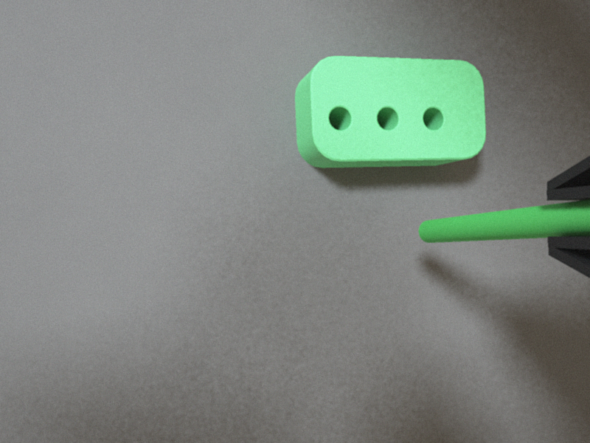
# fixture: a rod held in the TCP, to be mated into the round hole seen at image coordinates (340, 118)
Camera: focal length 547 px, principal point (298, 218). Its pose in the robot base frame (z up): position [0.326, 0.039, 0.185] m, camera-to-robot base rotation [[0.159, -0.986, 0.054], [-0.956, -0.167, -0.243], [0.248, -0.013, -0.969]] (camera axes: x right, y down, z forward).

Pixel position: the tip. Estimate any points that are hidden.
(428, 231)
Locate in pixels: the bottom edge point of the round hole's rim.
(343, 130)
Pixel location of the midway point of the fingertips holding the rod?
(569, 218)
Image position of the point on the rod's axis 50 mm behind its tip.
(535, 222)
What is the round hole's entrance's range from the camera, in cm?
17.7 cm
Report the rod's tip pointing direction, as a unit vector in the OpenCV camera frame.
[-0.24, 0.06, 0.97]
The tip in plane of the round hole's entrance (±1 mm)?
no
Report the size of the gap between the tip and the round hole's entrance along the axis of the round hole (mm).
10 mm
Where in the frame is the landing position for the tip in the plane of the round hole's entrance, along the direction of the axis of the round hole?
(413, 231)
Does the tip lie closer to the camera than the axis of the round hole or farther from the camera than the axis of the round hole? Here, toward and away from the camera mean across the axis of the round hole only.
farther
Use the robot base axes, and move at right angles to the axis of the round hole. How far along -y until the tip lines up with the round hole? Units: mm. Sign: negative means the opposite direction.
-31
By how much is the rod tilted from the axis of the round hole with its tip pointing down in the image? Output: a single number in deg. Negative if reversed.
3
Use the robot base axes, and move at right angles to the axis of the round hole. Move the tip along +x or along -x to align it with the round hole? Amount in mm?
+x, 31 mm
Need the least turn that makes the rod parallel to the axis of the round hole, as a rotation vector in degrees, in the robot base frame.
[1, -3, 0]
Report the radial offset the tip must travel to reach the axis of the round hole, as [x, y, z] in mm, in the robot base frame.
[31.2, 30.7, 0.0]
